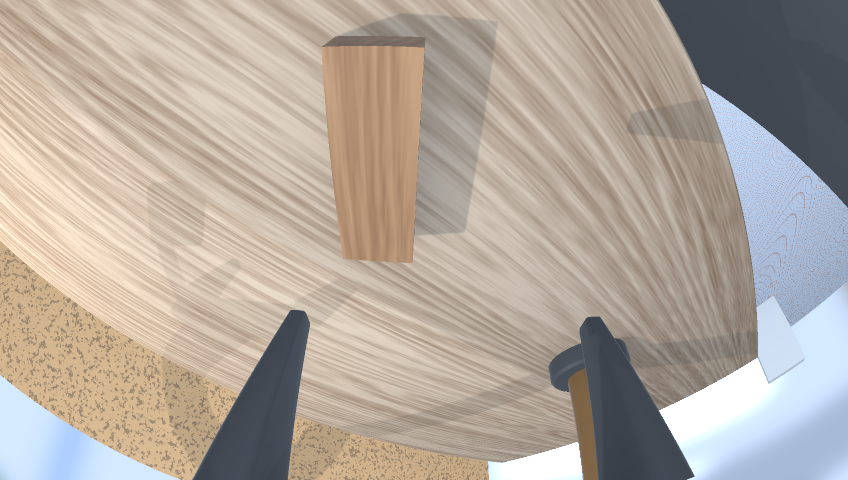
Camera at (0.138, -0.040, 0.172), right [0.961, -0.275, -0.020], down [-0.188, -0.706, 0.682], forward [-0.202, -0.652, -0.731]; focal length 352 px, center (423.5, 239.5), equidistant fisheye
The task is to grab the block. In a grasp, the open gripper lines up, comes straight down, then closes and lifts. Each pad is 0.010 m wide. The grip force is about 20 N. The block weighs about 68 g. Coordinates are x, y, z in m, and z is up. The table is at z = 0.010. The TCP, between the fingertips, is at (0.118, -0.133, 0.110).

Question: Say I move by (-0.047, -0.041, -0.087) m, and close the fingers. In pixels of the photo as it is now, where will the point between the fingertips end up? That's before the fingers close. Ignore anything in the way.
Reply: (383, 248)

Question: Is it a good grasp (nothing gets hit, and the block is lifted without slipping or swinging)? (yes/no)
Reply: yes
